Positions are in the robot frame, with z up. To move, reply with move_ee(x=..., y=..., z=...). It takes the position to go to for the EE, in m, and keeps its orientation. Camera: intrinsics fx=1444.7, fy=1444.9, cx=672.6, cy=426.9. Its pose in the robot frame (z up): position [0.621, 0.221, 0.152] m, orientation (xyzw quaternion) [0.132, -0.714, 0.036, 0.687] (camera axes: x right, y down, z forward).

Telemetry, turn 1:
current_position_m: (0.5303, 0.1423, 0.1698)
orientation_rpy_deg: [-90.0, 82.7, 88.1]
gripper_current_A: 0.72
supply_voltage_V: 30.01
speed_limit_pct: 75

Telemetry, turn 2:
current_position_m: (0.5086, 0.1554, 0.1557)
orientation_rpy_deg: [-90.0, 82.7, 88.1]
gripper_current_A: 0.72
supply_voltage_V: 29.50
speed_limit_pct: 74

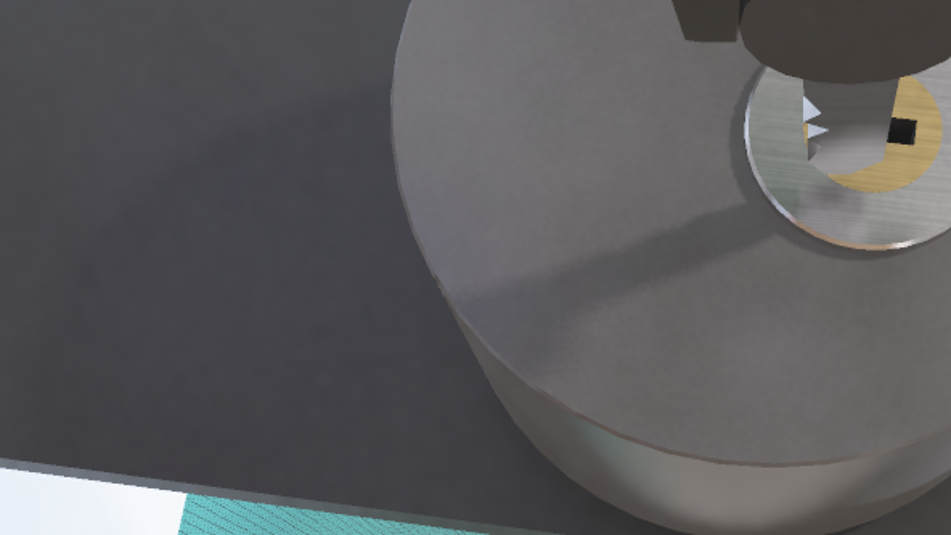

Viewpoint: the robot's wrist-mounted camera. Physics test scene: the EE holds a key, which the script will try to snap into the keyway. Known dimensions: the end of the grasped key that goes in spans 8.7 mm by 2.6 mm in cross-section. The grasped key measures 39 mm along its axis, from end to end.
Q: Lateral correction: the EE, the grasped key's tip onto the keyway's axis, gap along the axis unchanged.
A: move_ee(x=0.5086, y=0.1491, z=0.1592)
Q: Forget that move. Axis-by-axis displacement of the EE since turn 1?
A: (-0.0217, 0.0131, -0.0141)
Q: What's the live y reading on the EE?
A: 0.1554 m
